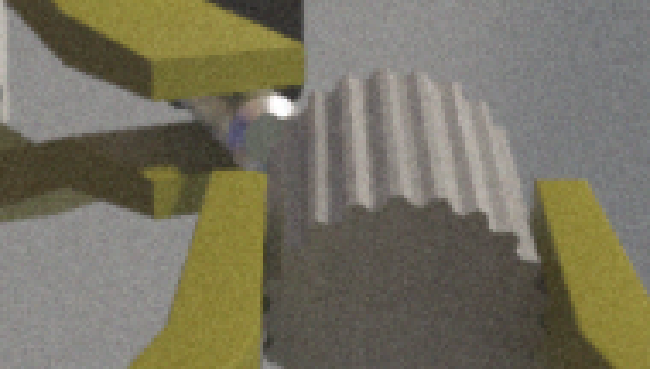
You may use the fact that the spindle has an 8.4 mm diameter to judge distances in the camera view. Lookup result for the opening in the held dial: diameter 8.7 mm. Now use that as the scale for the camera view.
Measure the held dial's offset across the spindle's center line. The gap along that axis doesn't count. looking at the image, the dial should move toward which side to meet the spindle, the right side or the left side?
the left side
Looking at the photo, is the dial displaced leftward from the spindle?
No
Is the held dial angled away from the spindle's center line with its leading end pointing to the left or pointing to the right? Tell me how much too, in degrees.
16 deg right
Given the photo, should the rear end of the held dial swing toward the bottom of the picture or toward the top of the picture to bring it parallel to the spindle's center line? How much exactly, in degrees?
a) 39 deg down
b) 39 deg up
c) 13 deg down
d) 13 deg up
d
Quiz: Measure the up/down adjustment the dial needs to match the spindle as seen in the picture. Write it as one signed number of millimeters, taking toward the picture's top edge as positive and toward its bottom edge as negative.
-3 mm
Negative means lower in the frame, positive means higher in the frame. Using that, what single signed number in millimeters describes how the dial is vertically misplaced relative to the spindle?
+3 mm
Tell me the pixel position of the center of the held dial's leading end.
[389, 180]
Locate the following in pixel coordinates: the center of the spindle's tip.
[269, 138]
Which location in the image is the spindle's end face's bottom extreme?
[270, 164]
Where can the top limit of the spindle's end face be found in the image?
[269, 112]
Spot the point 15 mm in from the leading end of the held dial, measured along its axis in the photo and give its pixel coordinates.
[399, 270]
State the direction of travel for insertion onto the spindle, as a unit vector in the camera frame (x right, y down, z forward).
[-0.34, -0.06, 0.94]
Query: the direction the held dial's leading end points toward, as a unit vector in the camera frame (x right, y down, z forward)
[-0.06, -0.28, 0.96]
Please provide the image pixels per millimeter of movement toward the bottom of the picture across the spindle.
9.3
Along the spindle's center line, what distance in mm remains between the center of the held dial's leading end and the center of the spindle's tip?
29 mm
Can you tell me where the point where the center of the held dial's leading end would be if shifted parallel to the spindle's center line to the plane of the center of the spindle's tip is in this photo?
[298, 109]
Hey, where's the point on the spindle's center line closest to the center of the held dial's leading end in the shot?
[355, 215]
